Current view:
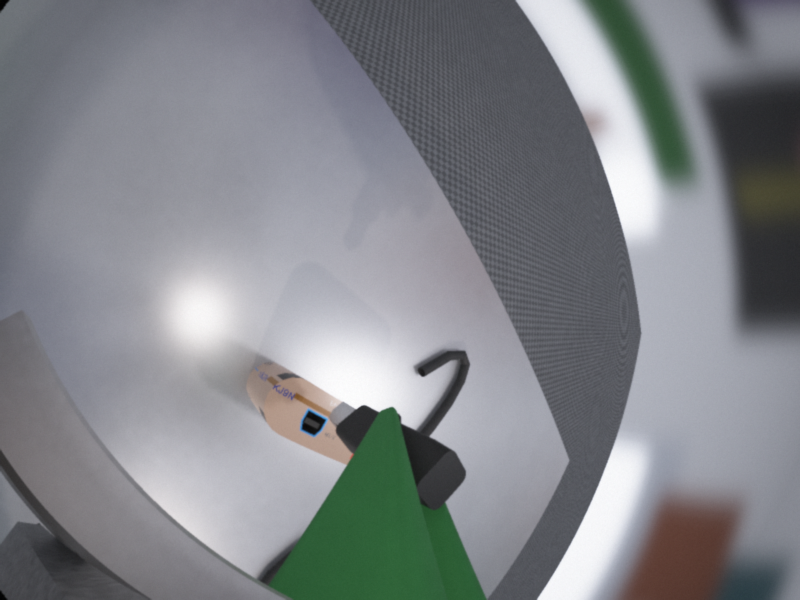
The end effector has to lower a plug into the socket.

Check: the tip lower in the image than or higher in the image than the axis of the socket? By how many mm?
7.8 mm higher
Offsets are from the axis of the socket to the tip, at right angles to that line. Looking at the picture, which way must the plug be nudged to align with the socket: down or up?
Down
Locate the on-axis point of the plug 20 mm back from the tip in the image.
(373, 438)
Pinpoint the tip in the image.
(340, 416)
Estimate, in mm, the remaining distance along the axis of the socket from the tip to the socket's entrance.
17.6 mm
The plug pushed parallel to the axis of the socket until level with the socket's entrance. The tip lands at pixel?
(319, 403)
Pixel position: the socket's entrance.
(312, 423)
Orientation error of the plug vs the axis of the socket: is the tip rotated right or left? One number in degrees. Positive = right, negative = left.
1
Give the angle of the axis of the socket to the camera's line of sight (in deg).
28
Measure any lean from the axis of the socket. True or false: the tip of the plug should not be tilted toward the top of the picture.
True
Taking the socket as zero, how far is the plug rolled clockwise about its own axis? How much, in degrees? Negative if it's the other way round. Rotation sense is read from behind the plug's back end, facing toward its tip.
23
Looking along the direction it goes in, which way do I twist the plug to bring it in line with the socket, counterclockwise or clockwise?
Twist it 23° counterclockwise.
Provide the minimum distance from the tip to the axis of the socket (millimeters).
8.5
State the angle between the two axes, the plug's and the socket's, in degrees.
2
